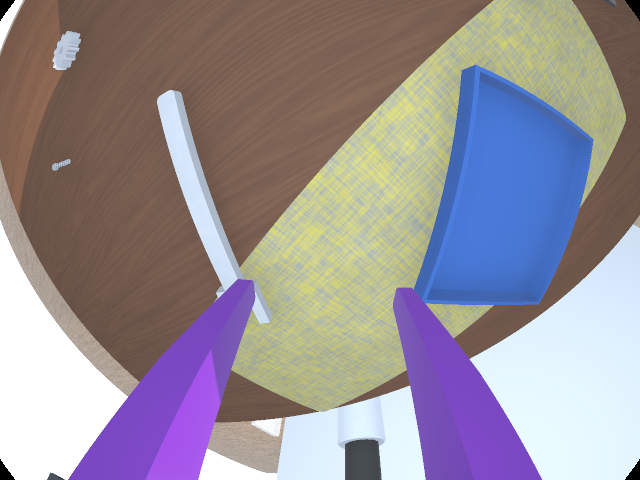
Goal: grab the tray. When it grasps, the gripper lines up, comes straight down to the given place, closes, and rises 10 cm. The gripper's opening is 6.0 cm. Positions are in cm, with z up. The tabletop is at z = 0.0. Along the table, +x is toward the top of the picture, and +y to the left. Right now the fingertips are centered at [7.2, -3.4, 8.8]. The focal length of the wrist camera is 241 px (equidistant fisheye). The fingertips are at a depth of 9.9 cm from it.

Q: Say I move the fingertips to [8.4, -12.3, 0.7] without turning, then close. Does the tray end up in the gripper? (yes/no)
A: yes

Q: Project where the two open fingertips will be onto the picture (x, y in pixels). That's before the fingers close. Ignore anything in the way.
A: [409, 211] and [476, 217]

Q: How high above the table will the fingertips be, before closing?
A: 0.7 cm
